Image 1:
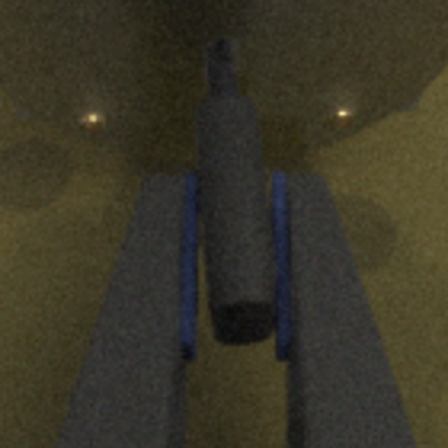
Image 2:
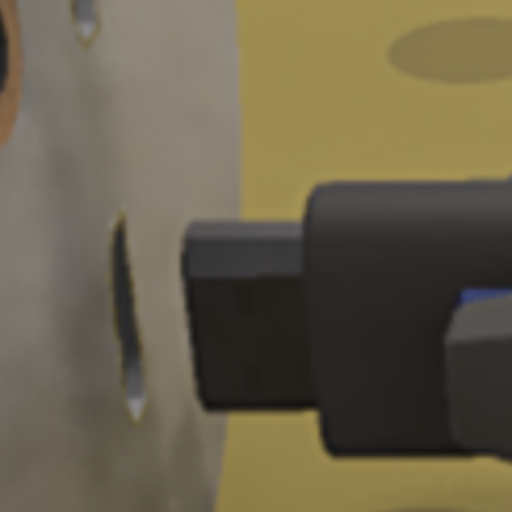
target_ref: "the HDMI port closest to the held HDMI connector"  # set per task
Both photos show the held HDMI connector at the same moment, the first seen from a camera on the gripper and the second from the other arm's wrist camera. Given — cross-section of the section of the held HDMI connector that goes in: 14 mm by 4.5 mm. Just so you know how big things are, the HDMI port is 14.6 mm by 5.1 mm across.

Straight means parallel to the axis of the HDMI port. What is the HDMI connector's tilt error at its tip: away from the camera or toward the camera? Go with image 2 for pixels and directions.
The tip is off by 2.7° toward the camera.
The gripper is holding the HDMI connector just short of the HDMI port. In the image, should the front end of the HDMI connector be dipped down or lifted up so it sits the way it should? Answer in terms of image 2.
up
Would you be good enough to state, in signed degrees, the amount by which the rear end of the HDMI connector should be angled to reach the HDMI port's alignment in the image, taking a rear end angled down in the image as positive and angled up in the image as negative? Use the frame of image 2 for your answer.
+1.6°
